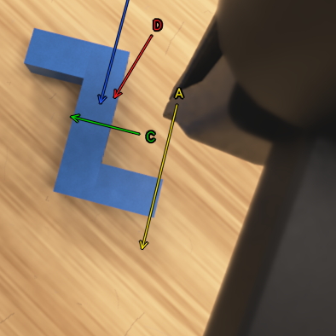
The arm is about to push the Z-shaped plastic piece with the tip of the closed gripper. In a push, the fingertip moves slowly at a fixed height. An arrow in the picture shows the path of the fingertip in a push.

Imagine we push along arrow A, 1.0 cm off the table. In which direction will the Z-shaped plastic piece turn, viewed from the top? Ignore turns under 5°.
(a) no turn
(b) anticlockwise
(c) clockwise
c
